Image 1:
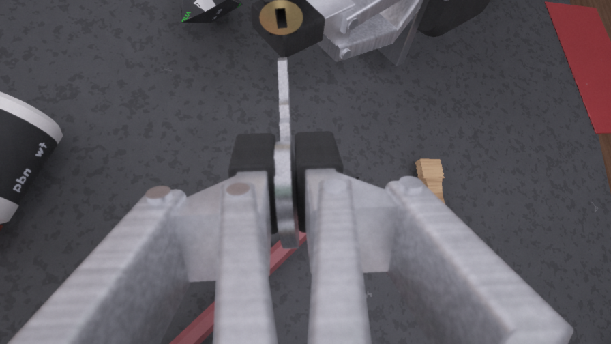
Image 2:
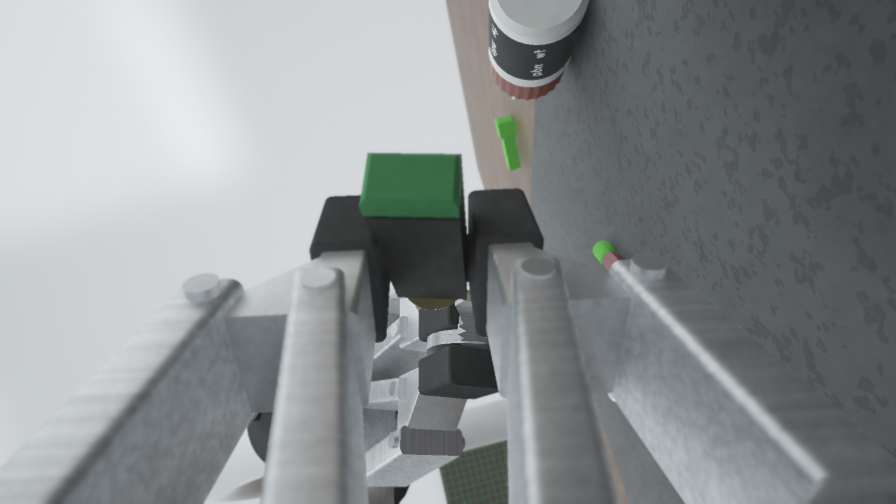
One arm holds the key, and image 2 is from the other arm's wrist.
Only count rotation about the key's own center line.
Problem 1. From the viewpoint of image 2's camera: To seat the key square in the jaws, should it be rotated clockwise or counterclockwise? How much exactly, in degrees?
Counterclockwise, 5°
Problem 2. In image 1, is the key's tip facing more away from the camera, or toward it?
Away
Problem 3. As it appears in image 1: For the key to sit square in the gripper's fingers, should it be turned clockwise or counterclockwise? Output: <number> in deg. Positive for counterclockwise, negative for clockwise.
-5
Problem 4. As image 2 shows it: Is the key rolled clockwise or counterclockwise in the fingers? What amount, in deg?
Clockwise, 5°
